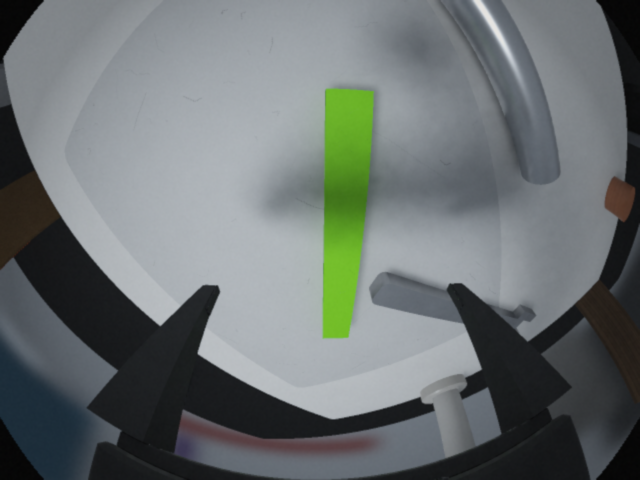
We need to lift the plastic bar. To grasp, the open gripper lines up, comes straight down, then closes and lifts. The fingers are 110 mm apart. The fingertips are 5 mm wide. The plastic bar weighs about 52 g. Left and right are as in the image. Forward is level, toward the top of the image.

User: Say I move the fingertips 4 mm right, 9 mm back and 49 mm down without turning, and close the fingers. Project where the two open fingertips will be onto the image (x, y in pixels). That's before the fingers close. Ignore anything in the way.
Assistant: [253, 246] and [418, 247]

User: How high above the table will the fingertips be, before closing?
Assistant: 8 mm

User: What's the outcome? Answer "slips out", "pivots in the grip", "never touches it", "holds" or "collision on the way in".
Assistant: holds

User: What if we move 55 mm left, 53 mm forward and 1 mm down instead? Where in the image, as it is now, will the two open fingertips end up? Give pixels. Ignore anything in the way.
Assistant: [102, 191] and [346, 171]

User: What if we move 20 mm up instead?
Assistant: [205, 320] and [464, 316]
